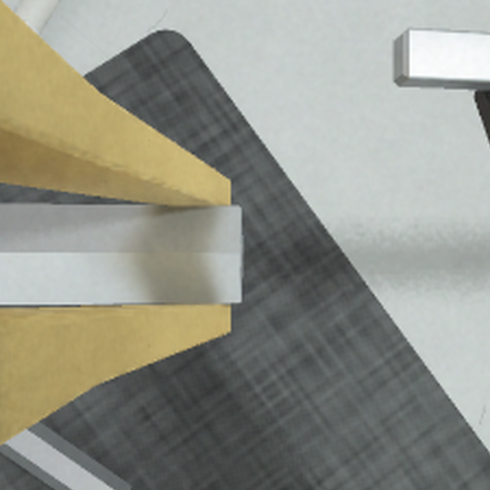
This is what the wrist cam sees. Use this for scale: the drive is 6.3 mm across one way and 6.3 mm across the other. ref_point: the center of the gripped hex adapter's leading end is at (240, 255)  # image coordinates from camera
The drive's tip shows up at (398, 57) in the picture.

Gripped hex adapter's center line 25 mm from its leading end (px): (31, 255)
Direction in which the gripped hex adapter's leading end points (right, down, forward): [0.98, 0.00, 0.21]
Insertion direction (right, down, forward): [0.96, 0.00, 0.28]
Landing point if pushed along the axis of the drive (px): (384, 256)
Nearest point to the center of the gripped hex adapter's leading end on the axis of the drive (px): (247, 49)
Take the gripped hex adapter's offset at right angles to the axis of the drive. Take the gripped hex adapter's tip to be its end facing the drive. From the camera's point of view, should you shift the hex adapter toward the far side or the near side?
The near side
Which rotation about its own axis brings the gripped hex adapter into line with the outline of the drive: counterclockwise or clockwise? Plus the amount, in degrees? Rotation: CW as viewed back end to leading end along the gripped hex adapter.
Clockwise, 30.8°
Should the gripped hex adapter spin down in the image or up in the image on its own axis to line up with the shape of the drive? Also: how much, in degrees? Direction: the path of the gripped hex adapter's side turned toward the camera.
Down, 30.8°
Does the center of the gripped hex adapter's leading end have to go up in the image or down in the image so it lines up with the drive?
Up
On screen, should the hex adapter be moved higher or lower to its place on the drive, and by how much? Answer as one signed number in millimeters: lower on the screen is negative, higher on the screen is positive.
+25 mm
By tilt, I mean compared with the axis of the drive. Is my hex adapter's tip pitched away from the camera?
No.
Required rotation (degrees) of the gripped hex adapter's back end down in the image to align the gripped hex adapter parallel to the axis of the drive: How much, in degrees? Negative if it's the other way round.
-0.5
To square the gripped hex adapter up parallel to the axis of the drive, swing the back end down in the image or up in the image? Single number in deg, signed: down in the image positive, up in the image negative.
-0.5
